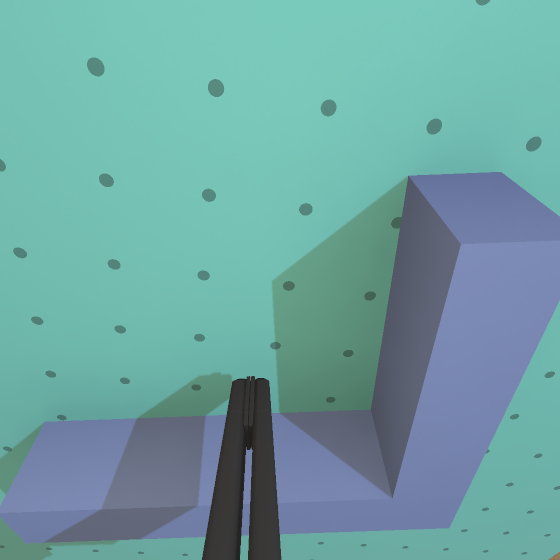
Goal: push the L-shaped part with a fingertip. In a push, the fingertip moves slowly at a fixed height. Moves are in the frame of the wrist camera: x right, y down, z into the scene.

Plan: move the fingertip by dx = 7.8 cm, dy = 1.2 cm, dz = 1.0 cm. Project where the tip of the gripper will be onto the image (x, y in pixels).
(475, 414)

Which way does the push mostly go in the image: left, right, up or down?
right

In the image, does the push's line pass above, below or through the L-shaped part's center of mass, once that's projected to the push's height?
Above it

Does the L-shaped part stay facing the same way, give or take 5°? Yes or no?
No
